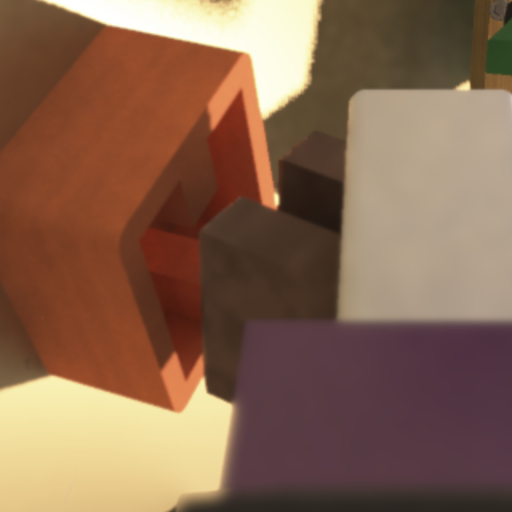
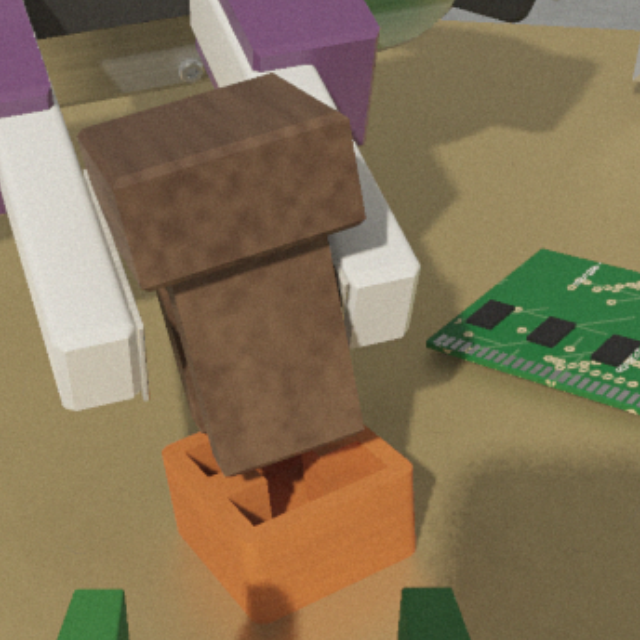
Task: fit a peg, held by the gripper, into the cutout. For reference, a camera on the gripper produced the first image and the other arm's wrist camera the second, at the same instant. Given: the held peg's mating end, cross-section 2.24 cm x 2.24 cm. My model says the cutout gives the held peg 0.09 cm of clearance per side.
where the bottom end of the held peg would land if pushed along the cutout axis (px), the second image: (279,455)
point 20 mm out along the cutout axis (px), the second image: (269,351)
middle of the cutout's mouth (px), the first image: (213,238)
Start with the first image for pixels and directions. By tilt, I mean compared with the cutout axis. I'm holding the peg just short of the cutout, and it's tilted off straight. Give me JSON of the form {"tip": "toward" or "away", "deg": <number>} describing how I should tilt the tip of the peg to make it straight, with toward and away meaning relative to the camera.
{"tip": "toward", "deg": 3}
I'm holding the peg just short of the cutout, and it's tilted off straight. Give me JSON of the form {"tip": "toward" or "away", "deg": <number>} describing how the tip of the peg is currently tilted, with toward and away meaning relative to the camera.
{"tip": "away", "deg": 3}
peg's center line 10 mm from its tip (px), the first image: (330,290)
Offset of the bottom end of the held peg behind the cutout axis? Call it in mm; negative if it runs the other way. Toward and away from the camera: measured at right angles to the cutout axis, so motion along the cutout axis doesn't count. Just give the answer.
-1
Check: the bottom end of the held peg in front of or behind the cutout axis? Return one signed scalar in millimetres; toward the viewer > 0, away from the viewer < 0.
1
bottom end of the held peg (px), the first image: (251,258)
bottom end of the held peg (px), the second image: (275,428)
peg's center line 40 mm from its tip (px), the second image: (216,182)
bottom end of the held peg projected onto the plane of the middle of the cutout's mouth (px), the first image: (208,246)
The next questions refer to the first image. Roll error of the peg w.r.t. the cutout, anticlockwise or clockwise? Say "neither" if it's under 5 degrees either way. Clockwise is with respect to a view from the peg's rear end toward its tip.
clockwise
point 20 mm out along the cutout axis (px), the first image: (379,280)
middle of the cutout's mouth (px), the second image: (283,459)
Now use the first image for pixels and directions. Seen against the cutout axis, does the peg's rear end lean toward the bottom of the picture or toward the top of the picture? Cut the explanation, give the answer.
down
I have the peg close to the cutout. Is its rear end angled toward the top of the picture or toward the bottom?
Bottom
